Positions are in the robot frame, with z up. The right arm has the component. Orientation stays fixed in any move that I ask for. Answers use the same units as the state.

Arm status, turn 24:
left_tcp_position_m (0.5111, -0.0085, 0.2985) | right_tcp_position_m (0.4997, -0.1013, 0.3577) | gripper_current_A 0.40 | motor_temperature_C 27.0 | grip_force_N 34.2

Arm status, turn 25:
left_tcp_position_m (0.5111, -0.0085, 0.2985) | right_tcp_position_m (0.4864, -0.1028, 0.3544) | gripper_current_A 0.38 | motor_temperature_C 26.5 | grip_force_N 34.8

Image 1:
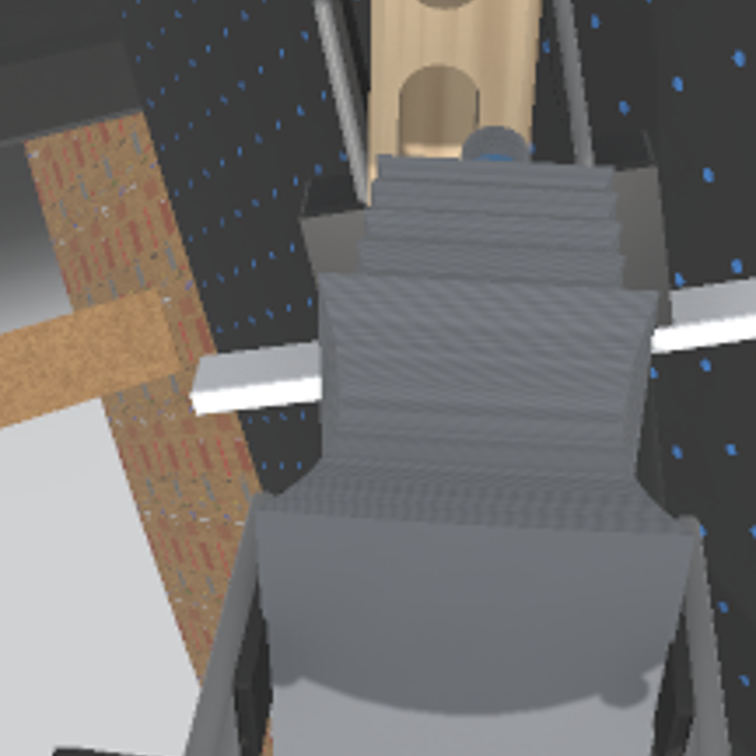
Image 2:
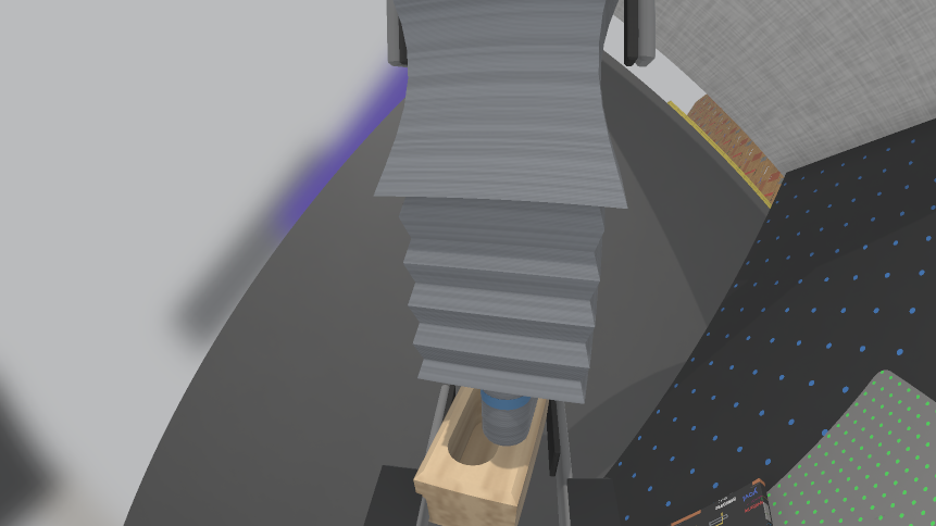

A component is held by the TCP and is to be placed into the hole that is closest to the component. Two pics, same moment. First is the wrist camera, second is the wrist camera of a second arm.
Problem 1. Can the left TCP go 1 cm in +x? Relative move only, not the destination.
(0.0100, 0.0000, 0.0000)
